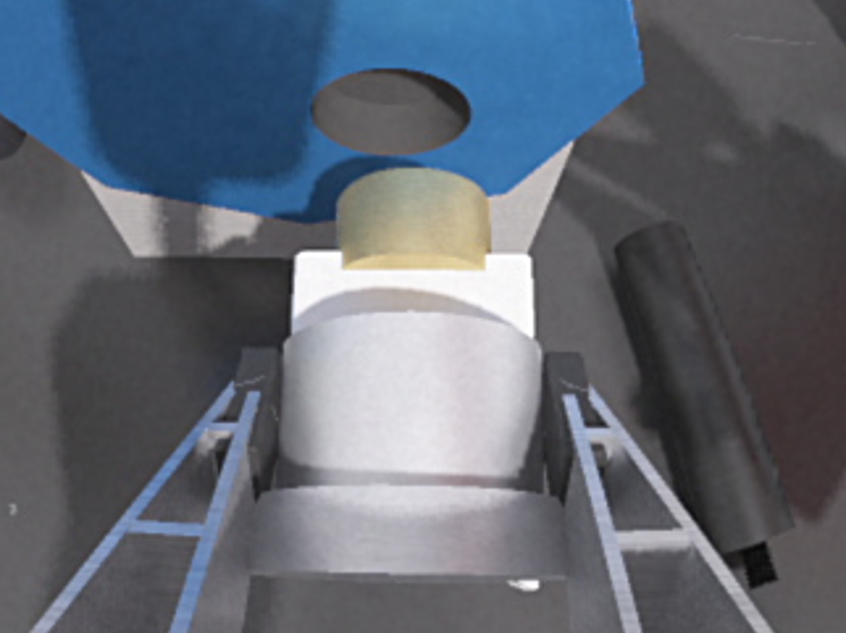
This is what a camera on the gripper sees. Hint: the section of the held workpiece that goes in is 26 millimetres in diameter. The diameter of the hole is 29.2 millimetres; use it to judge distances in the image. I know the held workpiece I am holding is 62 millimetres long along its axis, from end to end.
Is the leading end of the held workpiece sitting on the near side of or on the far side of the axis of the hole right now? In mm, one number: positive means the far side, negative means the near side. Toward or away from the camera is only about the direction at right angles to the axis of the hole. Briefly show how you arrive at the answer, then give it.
Tip at (413, 203), hole at (390, 115)
Gap along the axis ≈ 17.9 mm
Pushed straight in, it lands at (414, 115)
Its miss has a component of 0.4 px to the near side
Scale that way ≈ 3.0 px/mm
Offset = 0.4 / 3.0 = 0.1 mm
=> -0.1
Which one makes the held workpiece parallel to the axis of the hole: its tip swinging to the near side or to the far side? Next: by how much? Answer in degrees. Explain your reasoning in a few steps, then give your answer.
If it were straight, the held workpiece would be seen about 63° from end-on
It's seen about 63° from end-on
Its rear end leans 63 - 63 = 0°
=> 0°
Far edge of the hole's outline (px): (391, 155)
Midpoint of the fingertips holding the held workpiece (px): (411, 382)
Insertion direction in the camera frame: [0.03, -0.94, 0.33]
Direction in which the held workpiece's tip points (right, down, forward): [0.03, -0.94, 0.33]
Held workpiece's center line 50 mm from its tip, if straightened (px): (409, 499)
